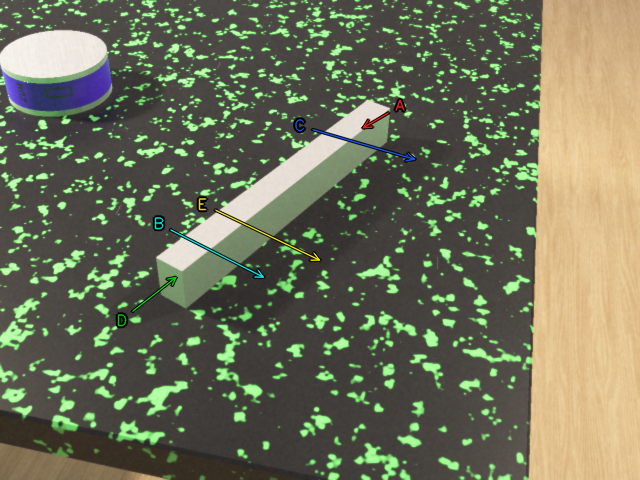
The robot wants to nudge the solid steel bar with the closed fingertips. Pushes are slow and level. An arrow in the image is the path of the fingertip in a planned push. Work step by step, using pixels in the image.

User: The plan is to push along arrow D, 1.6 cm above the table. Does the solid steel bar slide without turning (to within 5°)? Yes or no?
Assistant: Center of mass: [288, 191]
Path: [132, 311] to [175, 277]
The line of the push goes through the center of mass.
That leaves almost no lever to turn it.
Answer: Yes
